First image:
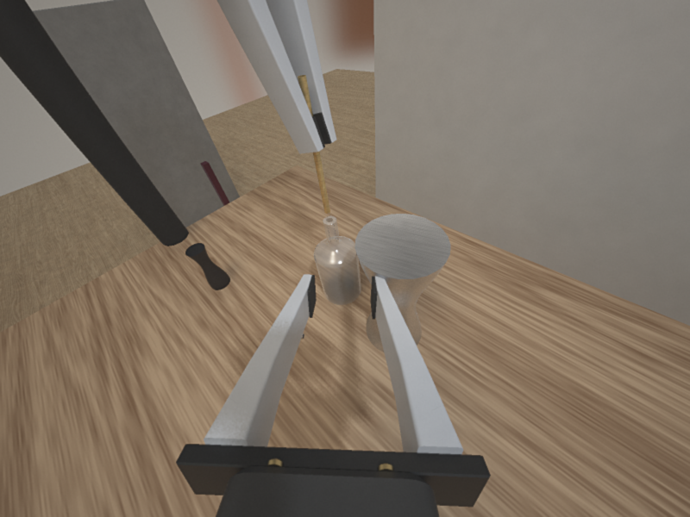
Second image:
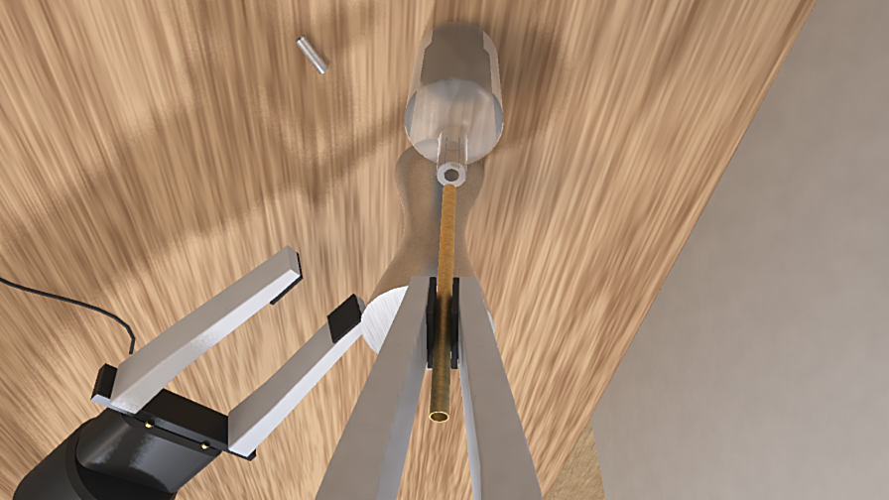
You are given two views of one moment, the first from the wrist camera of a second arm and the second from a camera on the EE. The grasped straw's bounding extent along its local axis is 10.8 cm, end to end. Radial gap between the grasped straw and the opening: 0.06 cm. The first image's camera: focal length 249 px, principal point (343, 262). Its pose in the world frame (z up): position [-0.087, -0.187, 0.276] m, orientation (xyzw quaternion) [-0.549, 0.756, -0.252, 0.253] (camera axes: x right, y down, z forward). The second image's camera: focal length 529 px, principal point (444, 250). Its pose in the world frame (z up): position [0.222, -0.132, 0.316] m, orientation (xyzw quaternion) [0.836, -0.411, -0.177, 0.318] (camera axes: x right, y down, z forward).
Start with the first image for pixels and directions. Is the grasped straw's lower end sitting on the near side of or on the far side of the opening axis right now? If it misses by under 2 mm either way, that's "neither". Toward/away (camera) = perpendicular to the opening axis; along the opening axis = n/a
neither

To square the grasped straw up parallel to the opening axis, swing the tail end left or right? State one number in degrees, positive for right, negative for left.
0

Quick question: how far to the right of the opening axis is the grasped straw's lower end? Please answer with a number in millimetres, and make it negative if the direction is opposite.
-0.5

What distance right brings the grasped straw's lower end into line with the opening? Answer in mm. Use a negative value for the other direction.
0.5
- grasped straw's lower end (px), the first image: (327, 211)
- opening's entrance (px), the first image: (329, 220)
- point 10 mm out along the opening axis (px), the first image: (328, 211)
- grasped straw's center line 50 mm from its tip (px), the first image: (318, 162)
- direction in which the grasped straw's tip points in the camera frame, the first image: [0.11, 0.66, 0.74]
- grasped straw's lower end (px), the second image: (449, 189)
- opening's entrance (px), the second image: (451, 175)
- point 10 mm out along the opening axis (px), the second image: (450, 188)
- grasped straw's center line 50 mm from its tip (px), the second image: (445, 270)
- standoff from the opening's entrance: 10.6 mm
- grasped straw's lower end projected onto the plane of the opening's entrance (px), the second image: (450, 175)
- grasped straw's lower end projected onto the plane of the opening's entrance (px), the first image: (329, 220)
